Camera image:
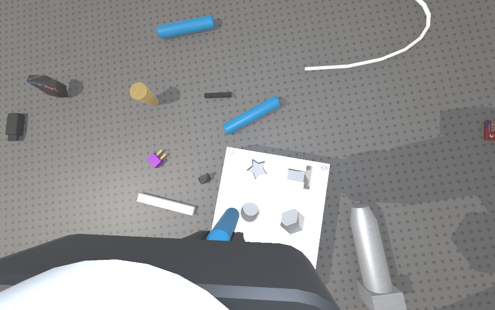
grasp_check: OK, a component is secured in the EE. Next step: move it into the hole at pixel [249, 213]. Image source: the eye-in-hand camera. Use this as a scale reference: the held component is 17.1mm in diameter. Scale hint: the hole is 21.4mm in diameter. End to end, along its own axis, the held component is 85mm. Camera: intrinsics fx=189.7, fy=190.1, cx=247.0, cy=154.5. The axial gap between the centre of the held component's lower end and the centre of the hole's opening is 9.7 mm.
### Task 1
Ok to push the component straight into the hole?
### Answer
Not yet. Shift the component 20 mm right. Then guide it straight in.
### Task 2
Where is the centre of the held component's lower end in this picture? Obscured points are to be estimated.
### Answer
(231, 215)
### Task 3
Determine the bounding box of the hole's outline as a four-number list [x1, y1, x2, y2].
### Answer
[240, 203, 258, 222]
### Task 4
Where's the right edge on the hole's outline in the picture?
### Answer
(258, 213)
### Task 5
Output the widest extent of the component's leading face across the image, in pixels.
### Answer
12 px
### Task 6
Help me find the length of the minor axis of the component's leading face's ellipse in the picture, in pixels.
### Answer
12 px
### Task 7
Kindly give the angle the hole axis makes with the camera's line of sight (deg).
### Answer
12 degrees
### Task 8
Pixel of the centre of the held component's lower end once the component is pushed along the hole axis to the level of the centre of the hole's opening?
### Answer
(233, 213)
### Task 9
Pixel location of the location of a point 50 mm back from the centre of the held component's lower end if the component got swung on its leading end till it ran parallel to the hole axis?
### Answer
(223, 227)
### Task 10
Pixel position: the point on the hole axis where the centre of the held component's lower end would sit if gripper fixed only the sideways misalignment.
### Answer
(249, 214)
